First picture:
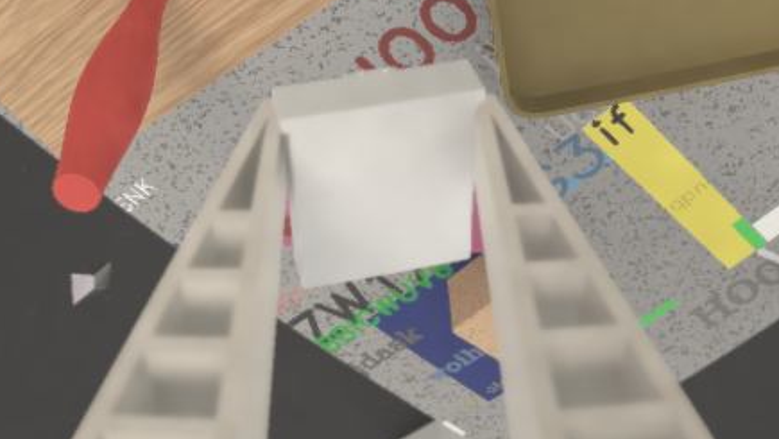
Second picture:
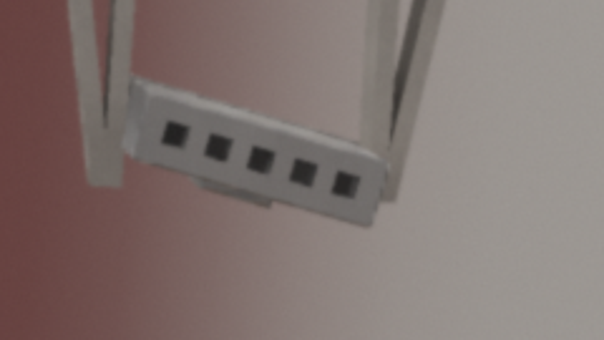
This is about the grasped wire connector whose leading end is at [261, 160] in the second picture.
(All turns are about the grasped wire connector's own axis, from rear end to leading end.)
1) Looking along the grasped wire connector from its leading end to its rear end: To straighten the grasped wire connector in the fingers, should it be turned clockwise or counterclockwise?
Counterclockwise

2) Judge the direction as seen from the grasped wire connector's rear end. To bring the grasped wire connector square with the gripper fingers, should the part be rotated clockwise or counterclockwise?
Clockwise

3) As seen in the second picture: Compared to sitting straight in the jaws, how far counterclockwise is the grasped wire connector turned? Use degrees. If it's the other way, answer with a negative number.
-13
